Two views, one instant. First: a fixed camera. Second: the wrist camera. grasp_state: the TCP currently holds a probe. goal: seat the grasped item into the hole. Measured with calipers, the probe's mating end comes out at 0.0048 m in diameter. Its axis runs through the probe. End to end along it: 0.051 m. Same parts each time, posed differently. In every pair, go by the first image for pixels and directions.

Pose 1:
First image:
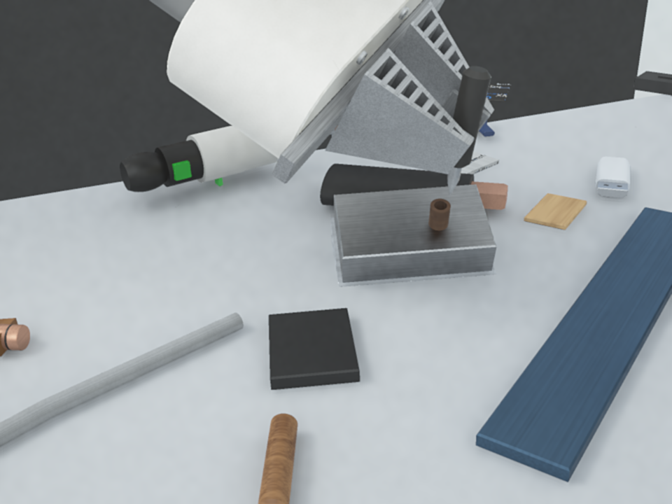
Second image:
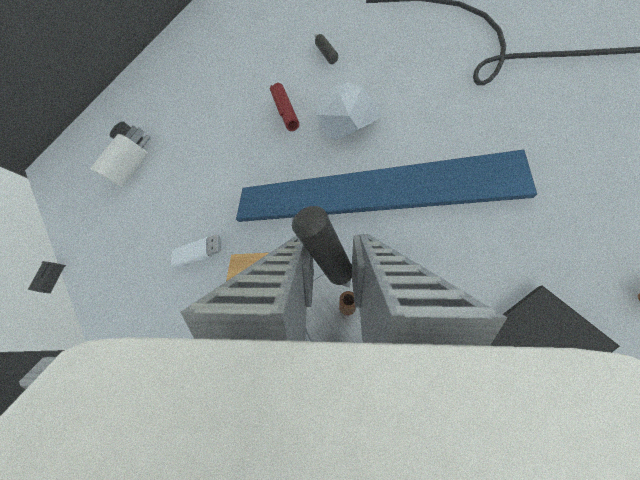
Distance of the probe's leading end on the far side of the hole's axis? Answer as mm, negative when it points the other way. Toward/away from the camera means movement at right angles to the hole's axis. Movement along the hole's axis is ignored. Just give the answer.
-0.9
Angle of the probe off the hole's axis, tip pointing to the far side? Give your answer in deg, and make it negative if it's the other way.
-15

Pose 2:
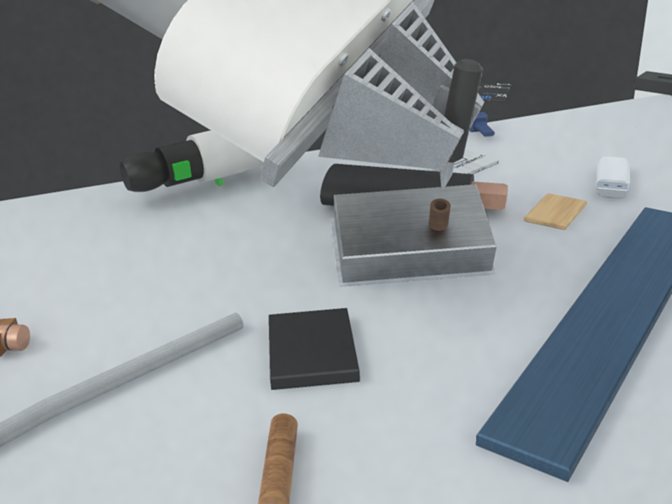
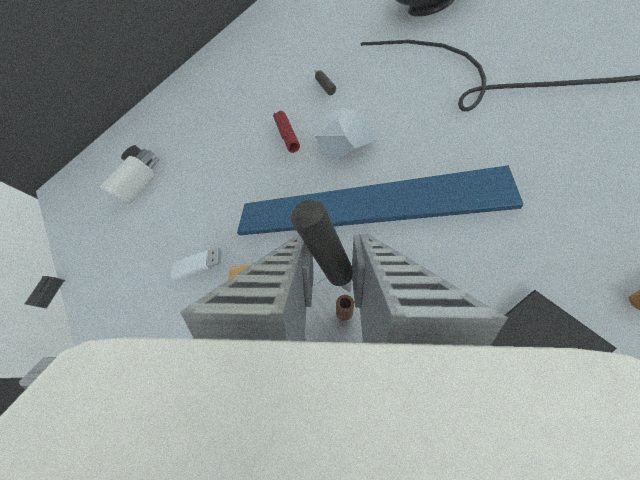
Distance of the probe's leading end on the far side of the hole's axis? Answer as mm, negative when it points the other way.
-1.7
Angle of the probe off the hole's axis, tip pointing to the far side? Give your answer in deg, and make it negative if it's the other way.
-17

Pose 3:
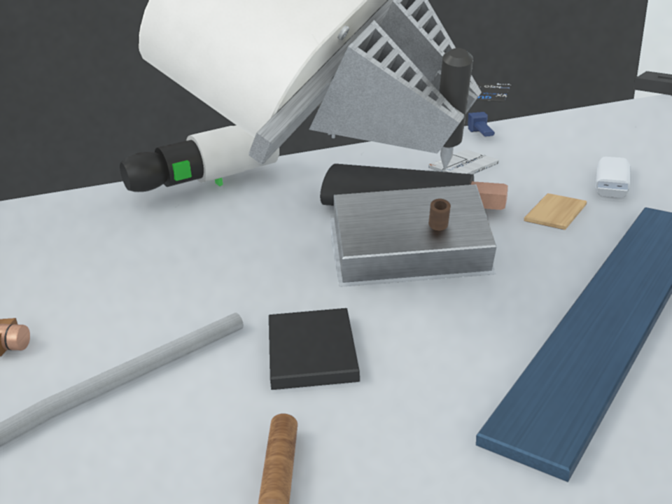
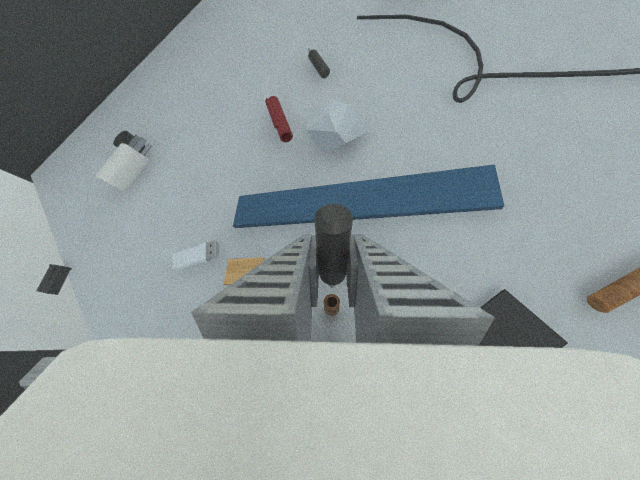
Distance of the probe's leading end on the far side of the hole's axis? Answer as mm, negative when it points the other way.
0.0
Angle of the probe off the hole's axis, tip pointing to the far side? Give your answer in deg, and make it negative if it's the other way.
0
